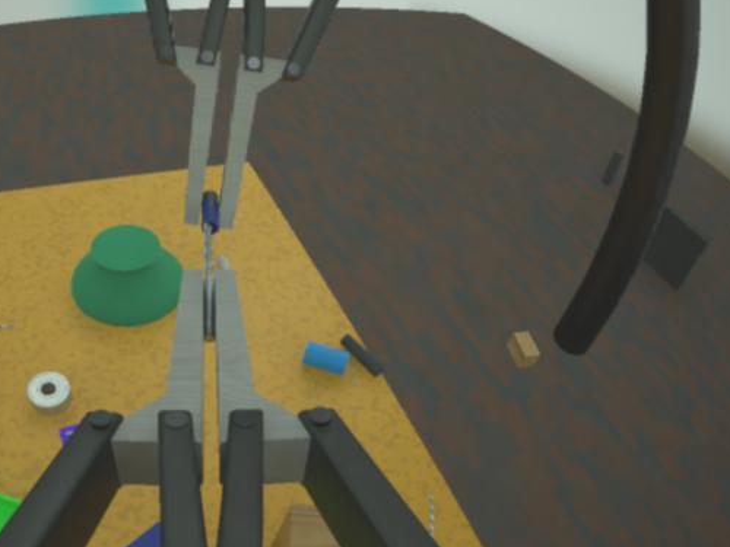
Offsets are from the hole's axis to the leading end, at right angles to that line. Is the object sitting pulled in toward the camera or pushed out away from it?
Pulled in toward the camera, 1.0 mm.
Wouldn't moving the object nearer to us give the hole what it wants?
No
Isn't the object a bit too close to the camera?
Yes
